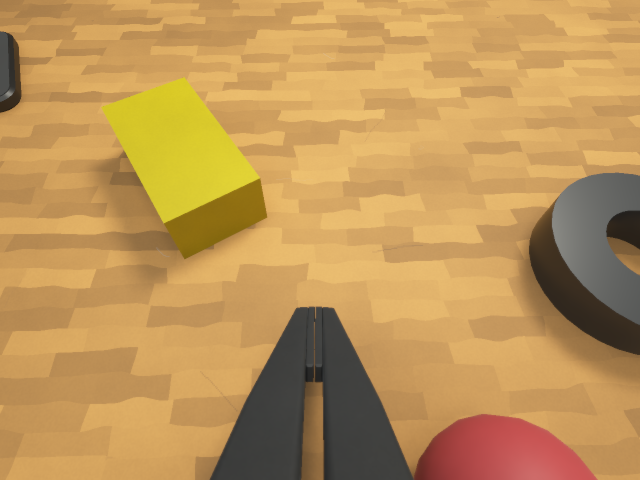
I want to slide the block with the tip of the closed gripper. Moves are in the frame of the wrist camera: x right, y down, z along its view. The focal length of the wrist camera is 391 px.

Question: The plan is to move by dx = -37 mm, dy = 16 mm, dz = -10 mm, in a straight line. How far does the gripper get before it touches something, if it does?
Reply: All the way

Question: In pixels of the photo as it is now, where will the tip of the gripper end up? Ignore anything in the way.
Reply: (197, 369)

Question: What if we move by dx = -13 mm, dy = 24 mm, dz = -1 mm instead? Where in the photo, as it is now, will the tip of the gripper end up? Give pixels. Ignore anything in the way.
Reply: (276, 384)

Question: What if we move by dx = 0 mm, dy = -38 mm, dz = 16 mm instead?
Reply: (315, 207)

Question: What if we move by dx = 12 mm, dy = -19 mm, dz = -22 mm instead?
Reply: (354, 260)

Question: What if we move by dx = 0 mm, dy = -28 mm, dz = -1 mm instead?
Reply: (315, 231)
